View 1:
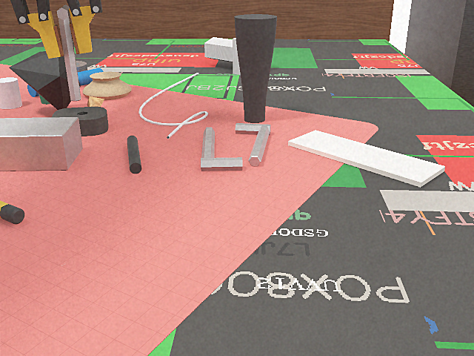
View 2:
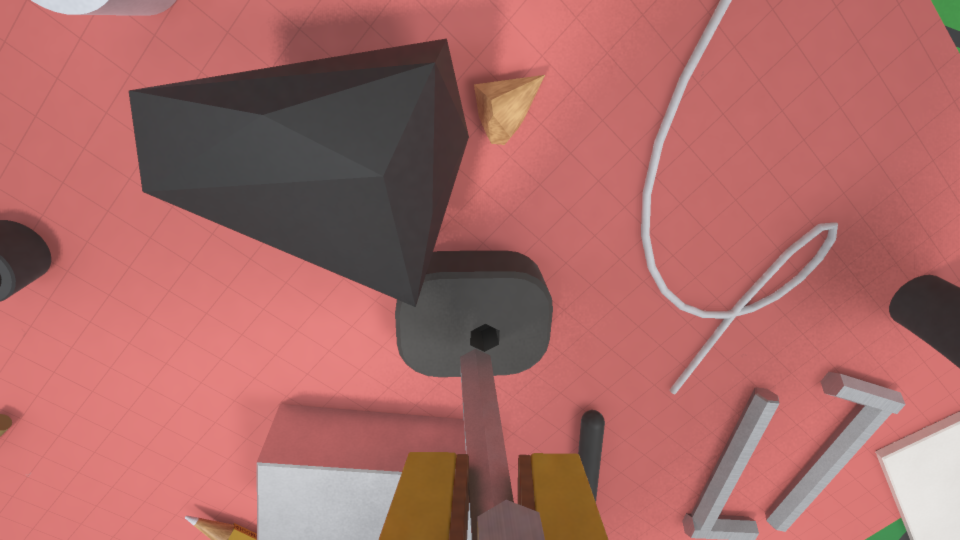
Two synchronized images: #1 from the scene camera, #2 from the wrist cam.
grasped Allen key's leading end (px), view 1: [76, 100]
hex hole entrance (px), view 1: [82, 113]
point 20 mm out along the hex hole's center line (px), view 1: [79, 89]
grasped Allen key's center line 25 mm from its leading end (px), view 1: [71, 69]
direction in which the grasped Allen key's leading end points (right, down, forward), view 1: [0.02, 0.92, 0.40]
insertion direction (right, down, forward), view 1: [0.01, 0.91, 0.41]
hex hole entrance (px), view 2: [484, 338]
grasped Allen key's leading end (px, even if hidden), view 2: [475, 362]
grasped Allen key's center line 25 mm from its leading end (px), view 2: [482, 429]
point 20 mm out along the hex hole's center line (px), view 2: [492, 382]
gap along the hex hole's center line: 1.16 cm
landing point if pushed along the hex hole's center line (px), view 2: [472, 337]
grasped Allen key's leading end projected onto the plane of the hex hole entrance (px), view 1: [78, 113]

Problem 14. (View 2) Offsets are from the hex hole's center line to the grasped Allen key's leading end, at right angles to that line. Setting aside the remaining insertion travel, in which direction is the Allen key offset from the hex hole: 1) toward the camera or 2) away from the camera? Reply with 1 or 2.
1

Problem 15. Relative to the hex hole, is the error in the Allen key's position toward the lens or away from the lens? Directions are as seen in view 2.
Toward the lens

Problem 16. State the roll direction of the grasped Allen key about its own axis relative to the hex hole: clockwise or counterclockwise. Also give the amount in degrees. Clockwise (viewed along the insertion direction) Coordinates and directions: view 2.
1.6 degrees counterclockwise

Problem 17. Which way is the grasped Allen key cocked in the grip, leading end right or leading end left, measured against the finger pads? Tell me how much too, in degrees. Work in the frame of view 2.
5.7 degrees left

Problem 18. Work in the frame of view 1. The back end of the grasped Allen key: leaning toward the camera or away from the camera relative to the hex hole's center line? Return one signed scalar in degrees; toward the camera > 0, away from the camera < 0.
-0.7

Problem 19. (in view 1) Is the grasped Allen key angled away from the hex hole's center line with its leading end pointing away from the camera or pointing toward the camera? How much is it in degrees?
0.7 degrees toward
